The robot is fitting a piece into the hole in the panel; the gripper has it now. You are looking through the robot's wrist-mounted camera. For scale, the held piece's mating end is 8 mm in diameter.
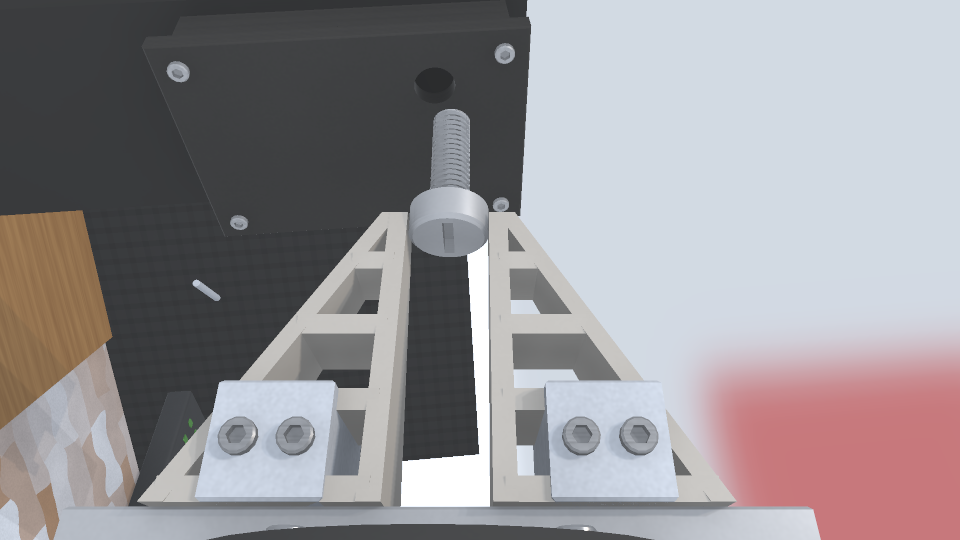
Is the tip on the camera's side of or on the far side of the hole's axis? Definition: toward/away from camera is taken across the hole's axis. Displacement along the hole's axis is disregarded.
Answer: Far side

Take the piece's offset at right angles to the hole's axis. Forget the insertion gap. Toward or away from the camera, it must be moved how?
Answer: Toward the camera

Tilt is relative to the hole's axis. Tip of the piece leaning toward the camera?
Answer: Yes

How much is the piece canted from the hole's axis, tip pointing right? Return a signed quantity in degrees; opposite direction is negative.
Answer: 5.5

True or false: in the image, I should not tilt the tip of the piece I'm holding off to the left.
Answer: False
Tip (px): [451, 121]
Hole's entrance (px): [434, 85]
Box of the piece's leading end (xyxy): [433, 108, 469, 133]
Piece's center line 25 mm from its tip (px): [449, 218]
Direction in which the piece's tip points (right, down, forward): [0.00, -0.86, 0.51]
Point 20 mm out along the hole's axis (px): [439, 142]
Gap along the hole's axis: 0.010 m
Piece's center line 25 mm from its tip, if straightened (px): [460, 200]
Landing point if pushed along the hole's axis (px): [448, 94]
